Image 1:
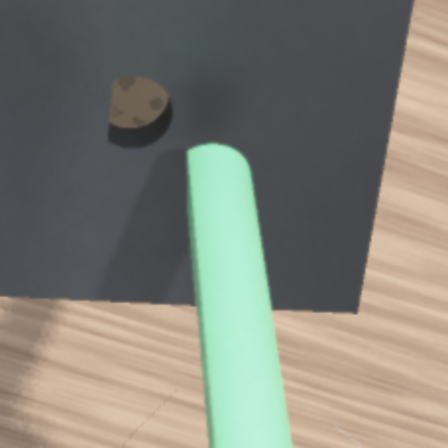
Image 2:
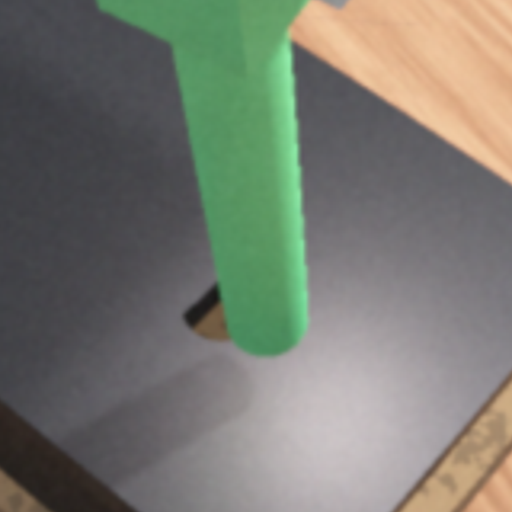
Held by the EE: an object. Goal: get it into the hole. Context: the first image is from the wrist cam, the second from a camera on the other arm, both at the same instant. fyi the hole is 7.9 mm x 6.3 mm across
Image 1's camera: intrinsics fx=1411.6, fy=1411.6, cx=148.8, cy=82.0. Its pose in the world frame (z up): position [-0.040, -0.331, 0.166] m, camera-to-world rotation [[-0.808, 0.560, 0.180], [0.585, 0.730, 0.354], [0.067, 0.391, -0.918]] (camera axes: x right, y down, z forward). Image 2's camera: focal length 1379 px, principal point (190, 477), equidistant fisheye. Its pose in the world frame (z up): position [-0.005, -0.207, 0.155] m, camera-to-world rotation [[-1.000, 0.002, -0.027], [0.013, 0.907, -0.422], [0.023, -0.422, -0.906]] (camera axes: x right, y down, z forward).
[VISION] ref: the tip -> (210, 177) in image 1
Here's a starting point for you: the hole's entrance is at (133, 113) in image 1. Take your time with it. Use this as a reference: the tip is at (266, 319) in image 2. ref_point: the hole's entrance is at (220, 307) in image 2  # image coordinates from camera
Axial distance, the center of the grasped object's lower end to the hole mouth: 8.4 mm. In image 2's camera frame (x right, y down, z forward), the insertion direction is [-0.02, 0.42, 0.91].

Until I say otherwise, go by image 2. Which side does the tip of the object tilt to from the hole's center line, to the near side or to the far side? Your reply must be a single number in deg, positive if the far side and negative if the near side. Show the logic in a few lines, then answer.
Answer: If it were straight, the object would be seen about 32° from end-on
It's seen about 25° from end-on
Its tail end leans 32 - 25 = 7° to the near side, so its tip points to the far side
=> 7
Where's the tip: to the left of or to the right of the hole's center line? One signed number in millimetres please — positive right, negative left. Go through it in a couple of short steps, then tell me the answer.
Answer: Tip at (266, 319), hole at (220, 307)
Gap along the axis ≈ 8.4 mm
Pushed straight in, it lands at (260, 364)
Its miss has a component of 45.7 px right
Scale that way ≈ 10.16 px/mm
Offset = 45.7 / 10.16 = 4.5 mm
=> 4.5
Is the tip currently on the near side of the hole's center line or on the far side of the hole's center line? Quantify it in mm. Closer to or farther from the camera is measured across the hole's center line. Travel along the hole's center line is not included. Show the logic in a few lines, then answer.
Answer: Image 2: tip at (266, 319), hole at (220, 307)
Image 1: tip at (210, 177), hole at (133, 113)
Let g be the gap along the axis, d the offset away from image 2's camera, and s the offset to the right in image 2
s ≈ 4.5 mm
In image 2 it looks -0.7 mm out along the axis: 0.53 g + 0.85 d - 0.03 s = -0.7
In image 1 it looks 7.0 mm out along the axis: 0.42 g - 0.84 d - 0.34 s = 7.0
Solving: g = 8.4 mm, d = -5.9 mm
=> 5.9 mm to the near side
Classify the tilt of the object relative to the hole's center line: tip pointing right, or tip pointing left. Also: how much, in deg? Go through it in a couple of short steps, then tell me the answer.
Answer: Tip at (266, 319)
30 mm back along its center line: (244, 149)
If it were straight, that would be at (295, 108)
The difference has a component of 46.2 px left
At about 13.68 px/mm, that's 46.2 / 13.68 = 3.4 mm
Its tail end leans asin(3.4 / 30) = 7° that way, so its tip points right
=> 7° right
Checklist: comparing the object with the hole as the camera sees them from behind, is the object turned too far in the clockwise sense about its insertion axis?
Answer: No
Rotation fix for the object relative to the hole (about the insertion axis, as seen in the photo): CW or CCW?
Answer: CW
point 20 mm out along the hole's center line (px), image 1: (146, 208)
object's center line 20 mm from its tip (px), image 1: (226, 321)
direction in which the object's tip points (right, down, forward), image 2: [0.10, 0.31, 0.95]
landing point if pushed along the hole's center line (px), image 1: (201, 139)
